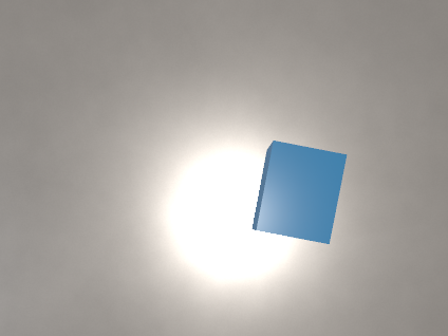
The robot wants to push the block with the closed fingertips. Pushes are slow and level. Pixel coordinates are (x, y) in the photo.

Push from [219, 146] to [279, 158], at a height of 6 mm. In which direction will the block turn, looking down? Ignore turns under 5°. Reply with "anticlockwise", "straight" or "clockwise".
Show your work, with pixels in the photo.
In the photo, it goes mostly right.
The center of mass is at [296, 194].
The push's line passes above the center of mass.
Pushing right, above the center of mass, turns it clockwise.
Answer: clockwise
